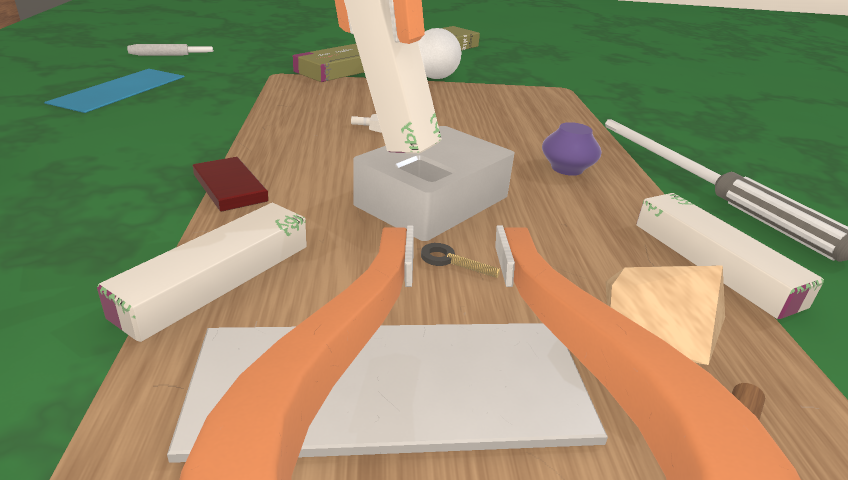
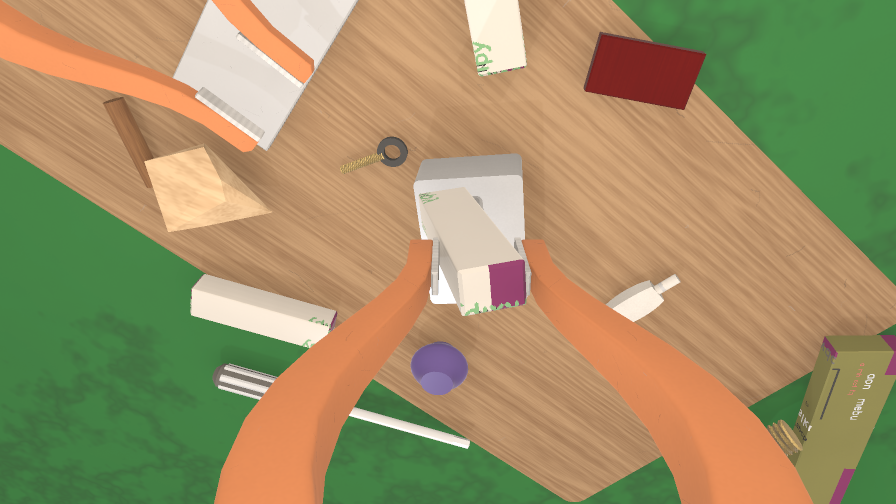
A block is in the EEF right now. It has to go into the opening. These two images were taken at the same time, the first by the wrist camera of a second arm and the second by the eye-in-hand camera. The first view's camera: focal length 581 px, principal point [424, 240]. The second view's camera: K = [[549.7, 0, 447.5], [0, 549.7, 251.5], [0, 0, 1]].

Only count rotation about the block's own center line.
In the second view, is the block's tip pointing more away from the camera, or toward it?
away
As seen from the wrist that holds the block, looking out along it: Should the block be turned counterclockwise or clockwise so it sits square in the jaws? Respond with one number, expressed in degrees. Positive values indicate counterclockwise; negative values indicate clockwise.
-6
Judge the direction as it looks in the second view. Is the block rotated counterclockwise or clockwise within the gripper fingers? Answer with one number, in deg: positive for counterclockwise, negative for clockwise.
+6
